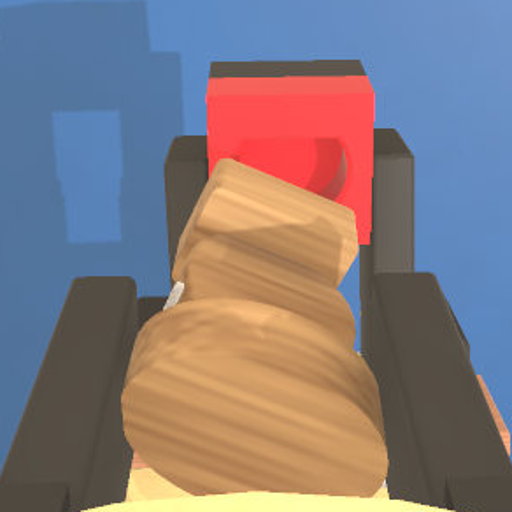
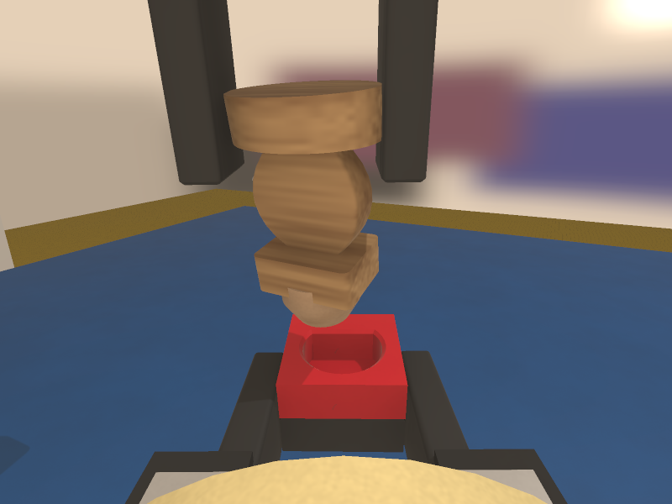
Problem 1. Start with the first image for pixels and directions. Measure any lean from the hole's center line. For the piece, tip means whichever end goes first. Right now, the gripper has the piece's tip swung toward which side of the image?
Right
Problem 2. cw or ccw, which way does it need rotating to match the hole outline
ccw
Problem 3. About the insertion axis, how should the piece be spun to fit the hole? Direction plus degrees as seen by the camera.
CCW 24.8°
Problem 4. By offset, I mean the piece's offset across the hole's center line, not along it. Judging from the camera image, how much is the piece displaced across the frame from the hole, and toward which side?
4.9 mm toward the left
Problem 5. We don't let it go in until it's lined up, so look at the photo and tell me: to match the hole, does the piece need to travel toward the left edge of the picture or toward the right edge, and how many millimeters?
Toward the right edge, 4.9 mm
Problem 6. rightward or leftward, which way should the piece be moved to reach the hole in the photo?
rightward
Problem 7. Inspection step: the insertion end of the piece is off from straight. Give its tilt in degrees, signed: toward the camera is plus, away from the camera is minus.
5.2°
